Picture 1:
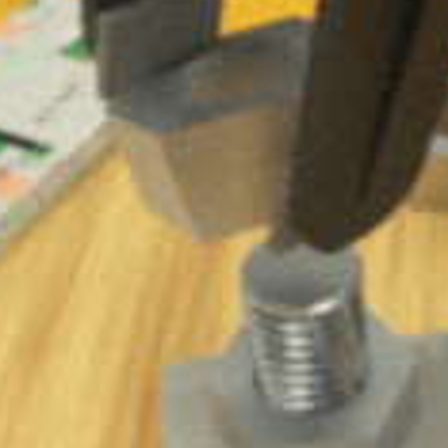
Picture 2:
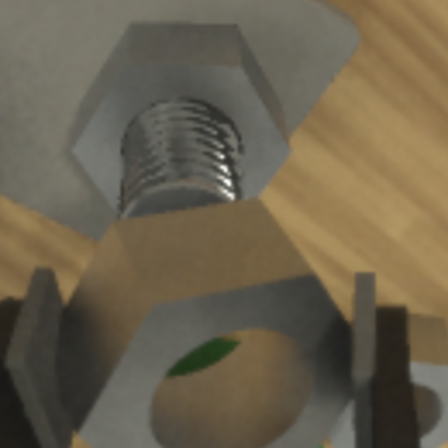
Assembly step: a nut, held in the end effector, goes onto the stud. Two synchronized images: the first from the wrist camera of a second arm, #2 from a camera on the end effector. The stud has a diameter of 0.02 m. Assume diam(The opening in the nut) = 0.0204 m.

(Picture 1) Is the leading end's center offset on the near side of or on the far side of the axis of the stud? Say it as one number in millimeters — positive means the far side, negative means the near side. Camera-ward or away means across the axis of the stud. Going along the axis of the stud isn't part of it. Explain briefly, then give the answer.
Picture 1: leading end at x=267, y=174, stud at x=299, y=267
Picture 2: leading end at x=186, y=314, stud at x=183, y=238
Let g be the gap along the axis, d the offset away from picture 1's camera, and s the offset to the right in picture 1
s ≈ -2.9 mm
In picture 1 it looks 13.9 mm out along the axis: 0.71 g + 0.7 d + 0.01 s = 13.9
In picture 2 it looks 0.1 mm across the axis (right is positive): 0.86 d - 0.5 s = 0.1
Solving: g = 21.2 mm, d = -1.6 mm
Answer: -1.6
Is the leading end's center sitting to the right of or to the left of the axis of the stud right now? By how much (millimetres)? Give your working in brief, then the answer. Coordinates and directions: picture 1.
Leading end at x=267, y=174, stud at x=299, y=267
Gap along the axis ≈ 21.1 mm
Pushed straight on, it lands at x=281, y=276
Its miss has a component of 18.9 px left
Scale that way ≈ 6.48 px/mm
Offset = 18.9 / 6.48 = 2.9 mm
Answer: left, 2.9 mm
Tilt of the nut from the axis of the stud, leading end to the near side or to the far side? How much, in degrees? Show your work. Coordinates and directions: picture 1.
If it were straight, the nut would be seen about 50° from end-on
It's seen about 65° from end-on
Its tail end leans 65 - 50 = 15° to the far side, so its leading end points to the near side
Answer: near side, 15 degrees
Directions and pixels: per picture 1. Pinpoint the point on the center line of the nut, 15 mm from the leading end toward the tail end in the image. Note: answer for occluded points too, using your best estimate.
x=235, y=82
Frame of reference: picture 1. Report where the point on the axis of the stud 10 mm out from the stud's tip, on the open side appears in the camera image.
x=294, y=220
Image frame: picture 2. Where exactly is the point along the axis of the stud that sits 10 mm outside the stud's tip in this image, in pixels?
x=184, y=281
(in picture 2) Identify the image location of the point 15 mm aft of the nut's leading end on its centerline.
x=227, y=389
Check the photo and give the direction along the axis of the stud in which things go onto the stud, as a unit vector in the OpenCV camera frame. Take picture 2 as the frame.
[-0.17, -0.50, 0.85]
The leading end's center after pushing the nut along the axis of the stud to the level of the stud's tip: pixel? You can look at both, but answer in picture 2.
x=183, y=220
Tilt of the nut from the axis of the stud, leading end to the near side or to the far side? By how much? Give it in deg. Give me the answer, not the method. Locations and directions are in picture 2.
far side, 2 degrees
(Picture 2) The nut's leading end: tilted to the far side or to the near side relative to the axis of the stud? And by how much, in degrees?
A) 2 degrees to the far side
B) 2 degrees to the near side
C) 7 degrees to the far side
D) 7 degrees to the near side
A
